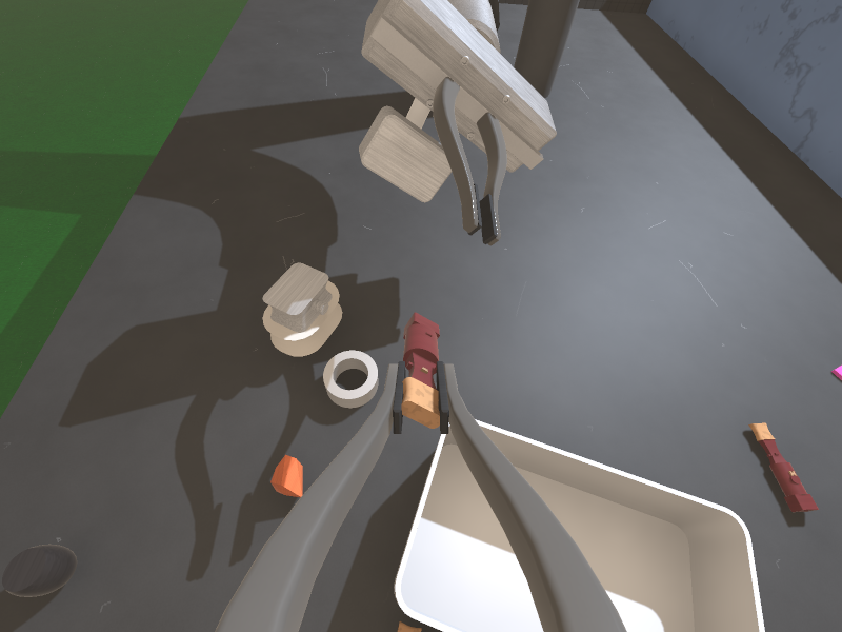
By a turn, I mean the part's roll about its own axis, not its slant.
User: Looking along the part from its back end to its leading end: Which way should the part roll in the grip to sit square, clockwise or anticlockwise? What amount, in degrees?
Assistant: anticlockwise, 31 degrees
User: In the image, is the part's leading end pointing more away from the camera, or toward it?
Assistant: away
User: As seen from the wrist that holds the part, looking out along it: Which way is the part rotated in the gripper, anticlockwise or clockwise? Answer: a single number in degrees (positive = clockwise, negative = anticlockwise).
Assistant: 31
